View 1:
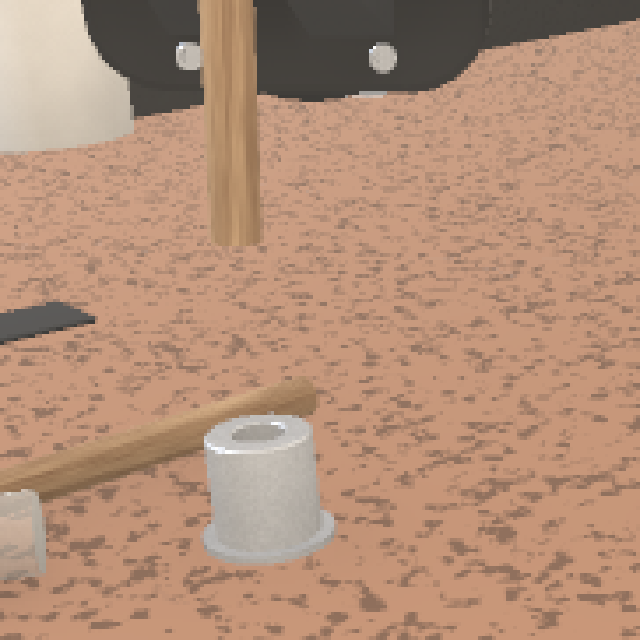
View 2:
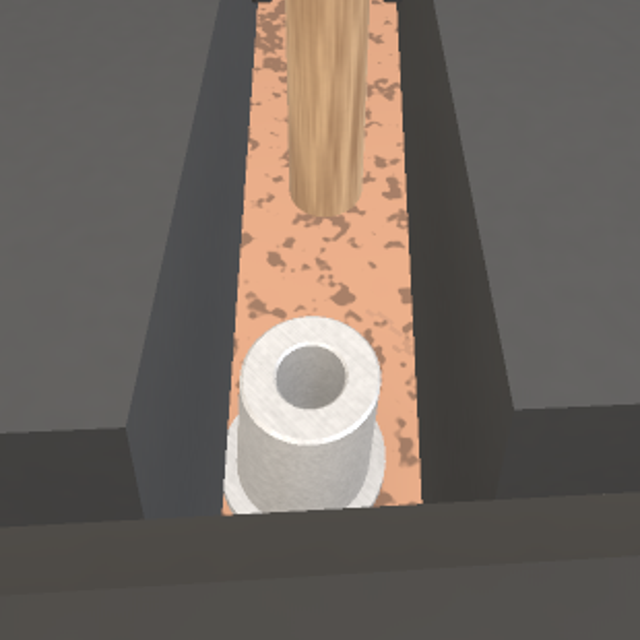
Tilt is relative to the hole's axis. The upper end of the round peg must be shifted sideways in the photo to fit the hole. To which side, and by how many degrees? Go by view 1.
Left, 4°

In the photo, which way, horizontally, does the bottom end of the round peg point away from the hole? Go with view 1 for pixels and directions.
Left

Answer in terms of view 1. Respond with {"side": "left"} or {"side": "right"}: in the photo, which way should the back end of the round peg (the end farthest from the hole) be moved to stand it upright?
{"side": "left"}

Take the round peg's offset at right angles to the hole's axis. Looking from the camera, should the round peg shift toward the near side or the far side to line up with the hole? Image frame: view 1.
Far side

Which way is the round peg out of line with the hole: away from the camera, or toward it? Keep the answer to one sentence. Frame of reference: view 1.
It is out of line toward the camera.

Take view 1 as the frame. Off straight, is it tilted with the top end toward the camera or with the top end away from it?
Top away

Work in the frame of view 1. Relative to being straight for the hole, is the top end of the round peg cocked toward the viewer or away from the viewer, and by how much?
Away from the viewer, 4°

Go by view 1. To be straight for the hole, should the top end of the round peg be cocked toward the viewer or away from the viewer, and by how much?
Toward the viewer, 4°
